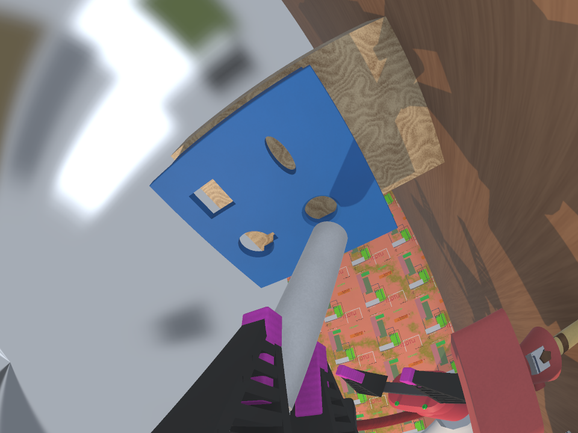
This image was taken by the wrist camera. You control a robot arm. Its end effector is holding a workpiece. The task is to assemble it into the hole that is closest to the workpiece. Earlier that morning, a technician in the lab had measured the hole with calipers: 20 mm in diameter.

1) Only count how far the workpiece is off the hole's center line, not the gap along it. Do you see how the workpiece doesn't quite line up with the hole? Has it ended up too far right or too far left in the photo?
It's ended up too far right.
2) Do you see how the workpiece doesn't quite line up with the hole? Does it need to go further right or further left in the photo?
It needs to go further left.
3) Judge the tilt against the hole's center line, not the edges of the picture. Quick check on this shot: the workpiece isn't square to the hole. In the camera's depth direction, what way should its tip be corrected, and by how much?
Toward the camera, 7°
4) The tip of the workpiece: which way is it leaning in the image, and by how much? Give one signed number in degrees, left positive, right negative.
-19°
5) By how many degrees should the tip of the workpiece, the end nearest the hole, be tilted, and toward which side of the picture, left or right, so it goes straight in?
19° to the left
